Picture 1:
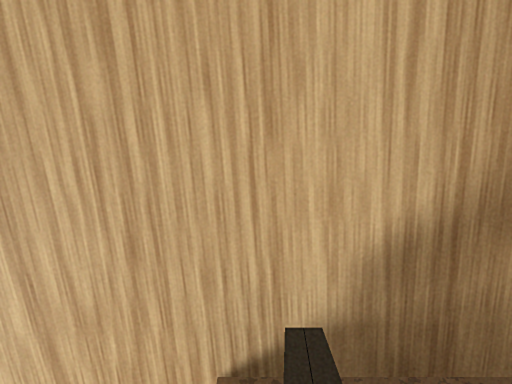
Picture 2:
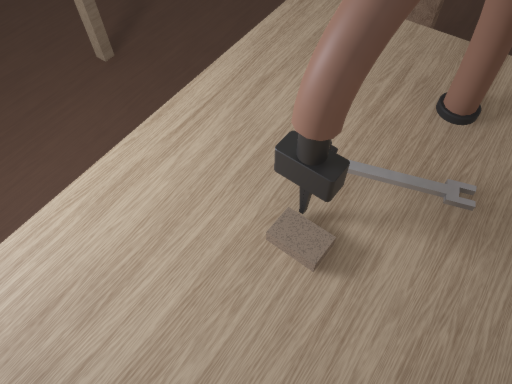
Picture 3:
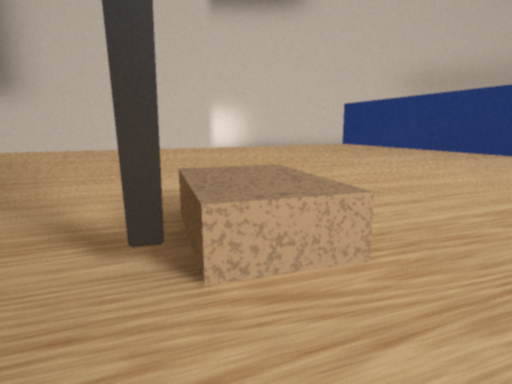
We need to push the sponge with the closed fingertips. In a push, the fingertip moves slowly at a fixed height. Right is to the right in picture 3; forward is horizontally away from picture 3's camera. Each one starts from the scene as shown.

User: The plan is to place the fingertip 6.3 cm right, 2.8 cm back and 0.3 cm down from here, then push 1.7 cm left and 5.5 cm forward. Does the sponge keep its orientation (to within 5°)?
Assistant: Yes

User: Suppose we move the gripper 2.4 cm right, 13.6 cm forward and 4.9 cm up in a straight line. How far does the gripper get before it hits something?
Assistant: About 2.8 cm

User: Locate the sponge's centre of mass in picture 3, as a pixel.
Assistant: (253, 205)

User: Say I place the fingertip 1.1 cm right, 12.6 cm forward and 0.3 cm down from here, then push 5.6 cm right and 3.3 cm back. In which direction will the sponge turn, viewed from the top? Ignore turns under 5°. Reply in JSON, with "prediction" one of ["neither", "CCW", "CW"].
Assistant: {"prediction": "CW"}

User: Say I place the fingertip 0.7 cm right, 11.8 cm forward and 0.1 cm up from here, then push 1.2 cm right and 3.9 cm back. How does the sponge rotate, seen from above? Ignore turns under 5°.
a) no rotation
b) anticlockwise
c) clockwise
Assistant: a

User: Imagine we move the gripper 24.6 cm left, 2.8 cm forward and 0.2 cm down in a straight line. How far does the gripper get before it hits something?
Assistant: About 15.7 cm
